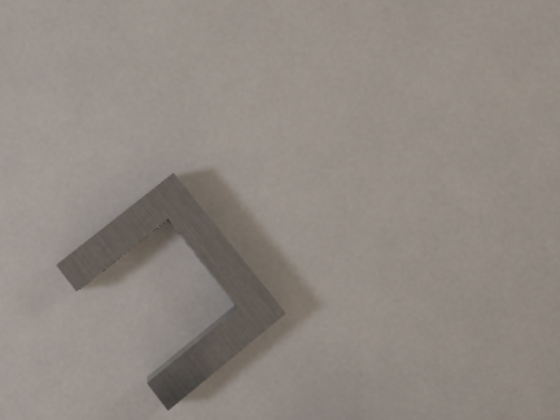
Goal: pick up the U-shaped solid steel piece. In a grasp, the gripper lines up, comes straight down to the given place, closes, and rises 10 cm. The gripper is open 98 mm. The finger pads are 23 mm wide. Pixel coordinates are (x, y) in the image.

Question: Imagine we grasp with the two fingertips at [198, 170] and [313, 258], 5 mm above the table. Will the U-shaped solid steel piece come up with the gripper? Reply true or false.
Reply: false
